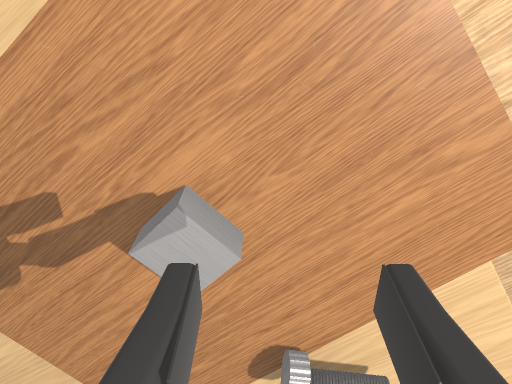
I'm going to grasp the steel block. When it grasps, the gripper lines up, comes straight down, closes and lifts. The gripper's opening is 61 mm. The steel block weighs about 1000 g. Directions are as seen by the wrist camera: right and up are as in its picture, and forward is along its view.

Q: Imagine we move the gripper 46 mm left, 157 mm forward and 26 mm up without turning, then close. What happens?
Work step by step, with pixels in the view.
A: Open fingertips: [173, 200] and [250, 200]
Their height above the table: 7 mm
Way in: a finger hits the steel block at [163, 219].
Answer: A finger hits the steel block on the way in.

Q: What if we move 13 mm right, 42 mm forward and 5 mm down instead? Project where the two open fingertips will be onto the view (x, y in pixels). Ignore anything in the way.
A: [241, 274] and [373, 275]

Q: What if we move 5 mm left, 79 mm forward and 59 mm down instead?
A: [213, 353] and [321, 354]

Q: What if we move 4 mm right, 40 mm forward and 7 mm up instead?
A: [223, 249] and [357, 249]

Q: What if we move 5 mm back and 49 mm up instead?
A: [198, 142] and [382, 142]

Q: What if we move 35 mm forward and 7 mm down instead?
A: [212, 281] and [350, 282]

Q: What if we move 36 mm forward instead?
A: [213, 265] and [349, 266]
